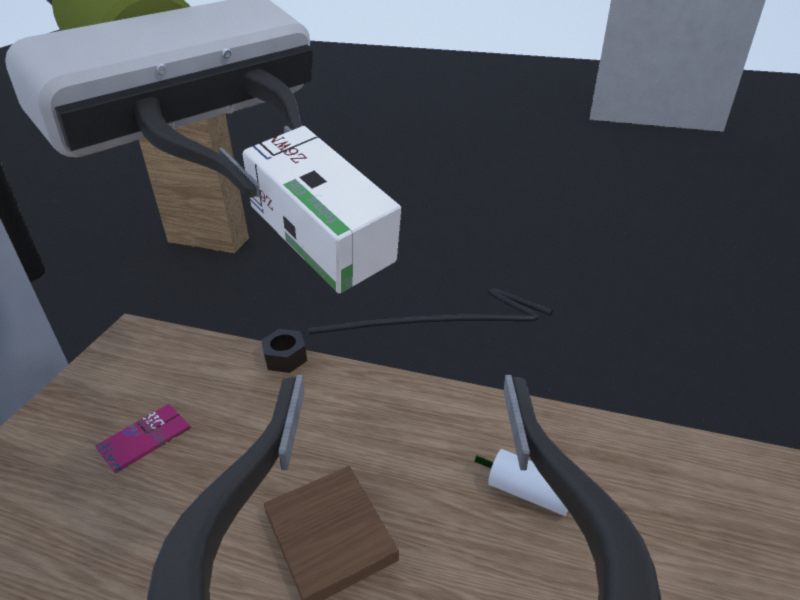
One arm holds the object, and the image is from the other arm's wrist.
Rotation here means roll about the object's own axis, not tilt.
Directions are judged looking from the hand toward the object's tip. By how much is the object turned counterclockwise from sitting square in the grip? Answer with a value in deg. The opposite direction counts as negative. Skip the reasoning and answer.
-5

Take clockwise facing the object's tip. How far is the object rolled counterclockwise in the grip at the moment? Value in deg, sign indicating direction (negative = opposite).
+5
